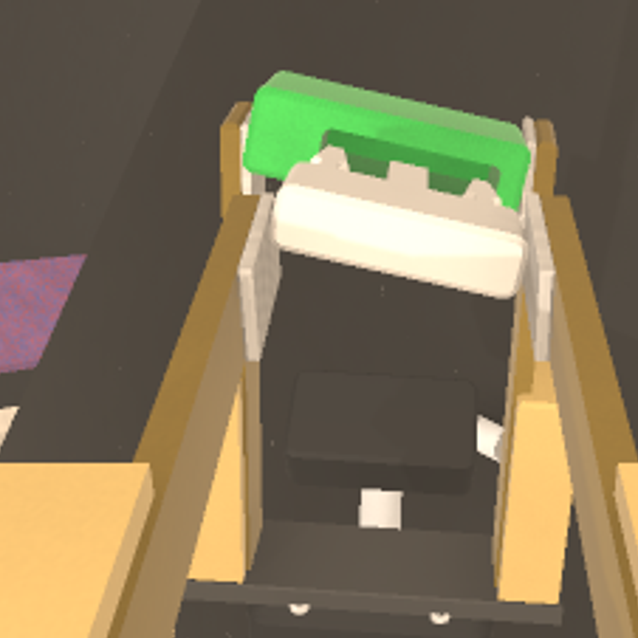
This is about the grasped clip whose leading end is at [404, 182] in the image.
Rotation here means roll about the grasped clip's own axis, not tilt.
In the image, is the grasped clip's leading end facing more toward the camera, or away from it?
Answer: away
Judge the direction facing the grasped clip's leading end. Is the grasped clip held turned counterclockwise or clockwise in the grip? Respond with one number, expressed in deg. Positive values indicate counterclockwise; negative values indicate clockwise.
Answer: 13
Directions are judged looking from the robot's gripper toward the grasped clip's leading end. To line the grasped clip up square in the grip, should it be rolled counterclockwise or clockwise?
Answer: counterclockwise
